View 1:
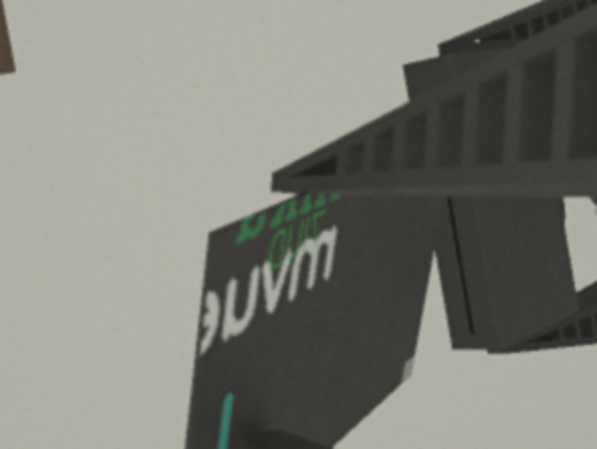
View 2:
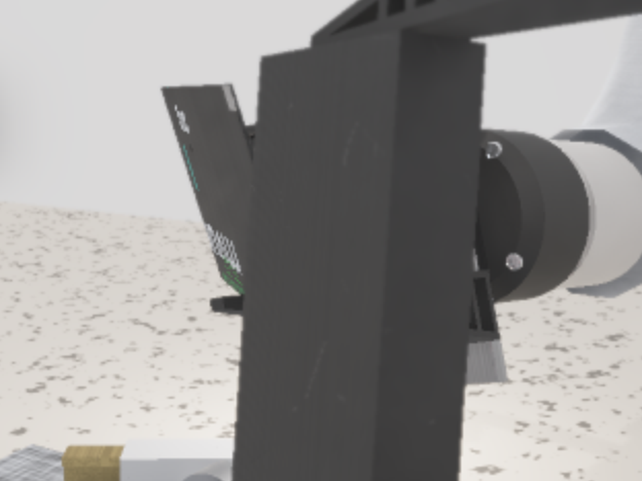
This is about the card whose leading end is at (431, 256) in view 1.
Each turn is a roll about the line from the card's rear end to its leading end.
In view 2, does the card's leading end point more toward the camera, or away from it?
Toward
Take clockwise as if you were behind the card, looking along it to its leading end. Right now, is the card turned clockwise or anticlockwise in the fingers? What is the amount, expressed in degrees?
13° clockwise
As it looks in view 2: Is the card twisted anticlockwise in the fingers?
Yes
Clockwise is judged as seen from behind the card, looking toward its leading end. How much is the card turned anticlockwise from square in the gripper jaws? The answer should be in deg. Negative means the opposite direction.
-13
